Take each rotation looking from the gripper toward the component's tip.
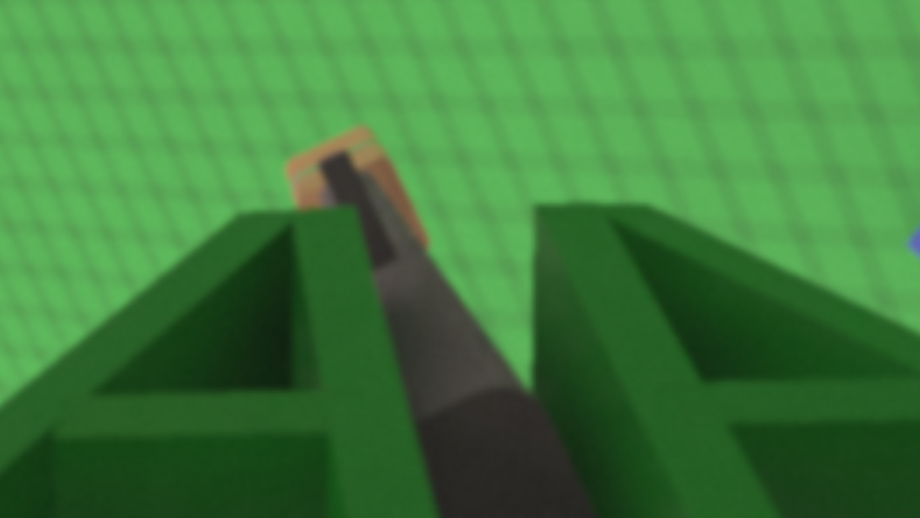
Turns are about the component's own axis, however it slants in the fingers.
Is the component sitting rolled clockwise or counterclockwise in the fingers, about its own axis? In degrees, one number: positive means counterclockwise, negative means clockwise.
25
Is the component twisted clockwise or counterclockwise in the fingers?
Counterclockwise
